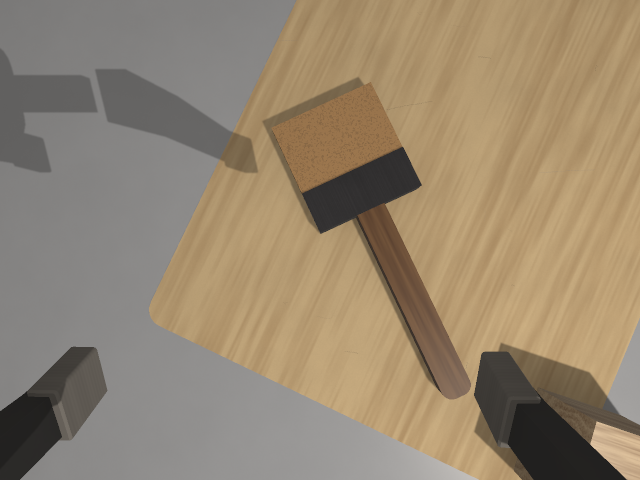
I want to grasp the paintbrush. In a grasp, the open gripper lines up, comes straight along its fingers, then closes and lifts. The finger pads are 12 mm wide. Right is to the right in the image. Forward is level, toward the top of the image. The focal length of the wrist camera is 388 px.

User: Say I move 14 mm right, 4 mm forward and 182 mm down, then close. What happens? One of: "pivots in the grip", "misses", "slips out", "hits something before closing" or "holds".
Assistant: hits something before closing

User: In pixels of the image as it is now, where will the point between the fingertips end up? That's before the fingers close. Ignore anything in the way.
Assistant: [332, 298]
